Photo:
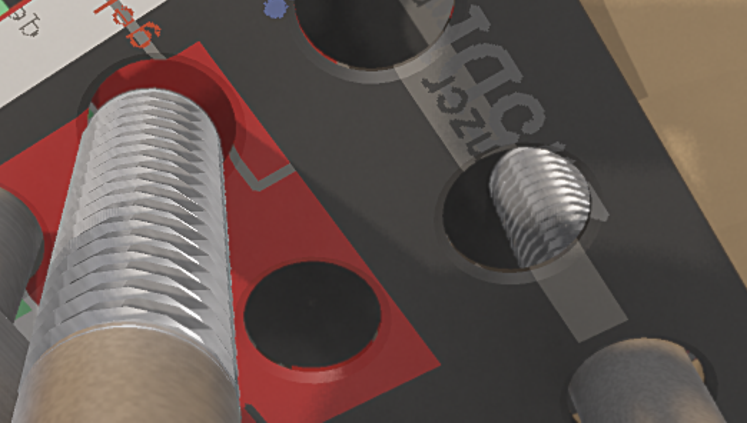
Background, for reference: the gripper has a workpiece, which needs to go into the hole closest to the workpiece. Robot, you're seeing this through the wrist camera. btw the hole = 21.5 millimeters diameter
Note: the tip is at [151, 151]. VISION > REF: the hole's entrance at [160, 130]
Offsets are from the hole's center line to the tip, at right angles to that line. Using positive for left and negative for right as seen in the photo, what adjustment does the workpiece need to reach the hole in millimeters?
-1 mm

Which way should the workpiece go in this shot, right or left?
It should go right.

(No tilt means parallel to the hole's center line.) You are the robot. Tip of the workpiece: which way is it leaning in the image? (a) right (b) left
b

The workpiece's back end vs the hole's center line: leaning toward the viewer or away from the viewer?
toward

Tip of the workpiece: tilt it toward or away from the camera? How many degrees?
Toward, 6°

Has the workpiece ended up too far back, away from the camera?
Yes

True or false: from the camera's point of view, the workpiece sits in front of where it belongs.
False

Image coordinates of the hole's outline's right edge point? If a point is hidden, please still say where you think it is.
[234, 144]

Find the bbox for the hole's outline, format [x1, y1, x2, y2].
[86, 62, 236, 195]

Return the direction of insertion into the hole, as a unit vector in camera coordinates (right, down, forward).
[0.04, -0.42, 0.91]

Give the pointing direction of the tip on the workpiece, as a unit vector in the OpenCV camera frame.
[-0.02, -0.34, 0.94]

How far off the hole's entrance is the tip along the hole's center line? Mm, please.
4 mm

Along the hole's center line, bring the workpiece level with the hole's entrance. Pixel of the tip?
[154, 136]

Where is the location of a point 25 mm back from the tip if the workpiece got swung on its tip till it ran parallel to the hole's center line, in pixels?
[131, 254]
